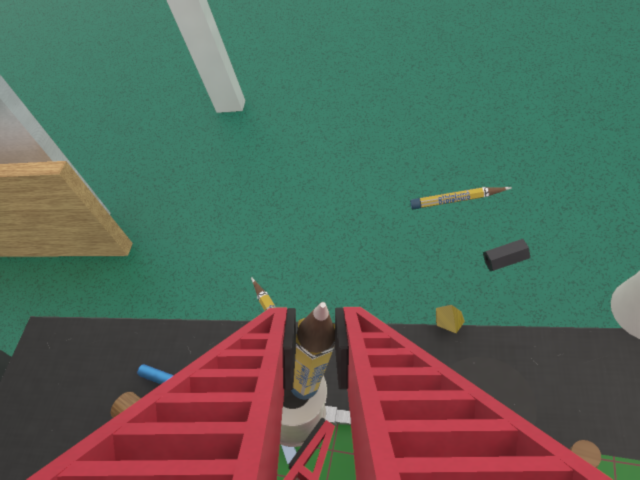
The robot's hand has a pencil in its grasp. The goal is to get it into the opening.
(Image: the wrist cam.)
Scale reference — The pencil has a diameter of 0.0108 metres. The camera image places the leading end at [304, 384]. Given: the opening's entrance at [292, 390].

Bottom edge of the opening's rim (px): [292, 409]
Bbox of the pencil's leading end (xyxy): [292, 372, 316, 396]
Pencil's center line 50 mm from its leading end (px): [310, 356]
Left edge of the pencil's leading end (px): [292, 384]
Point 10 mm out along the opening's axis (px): [292, 383]
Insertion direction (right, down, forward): [-0.04, 0.48, 0.88]

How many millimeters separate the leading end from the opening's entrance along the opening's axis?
Hard to tell from nearly end-on: about 0 to 13 mm. A look from the side would settle it.
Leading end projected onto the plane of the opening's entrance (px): [304, 387]
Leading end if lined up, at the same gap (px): [292, 387]
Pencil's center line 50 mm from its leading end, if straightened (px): [306, 341]

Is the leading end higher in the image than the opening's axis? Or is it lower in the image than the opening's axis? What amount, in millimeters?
Higher, 1.1 mm

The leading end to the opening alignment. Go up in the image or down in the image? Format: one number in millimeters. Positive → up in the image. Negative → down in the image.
-1.1

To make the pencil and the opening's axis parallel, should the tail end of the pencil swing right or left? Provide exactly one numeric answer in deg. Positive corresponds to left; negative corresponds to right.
1.4

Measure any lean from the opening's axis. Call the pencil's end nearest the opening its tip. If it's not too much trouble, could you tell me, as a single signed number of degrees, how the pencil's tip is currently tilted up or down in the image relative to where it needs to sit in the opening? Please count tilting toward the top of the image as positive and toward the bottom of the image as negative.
+5.1°

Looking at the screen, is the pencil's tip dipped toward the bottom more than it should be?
No
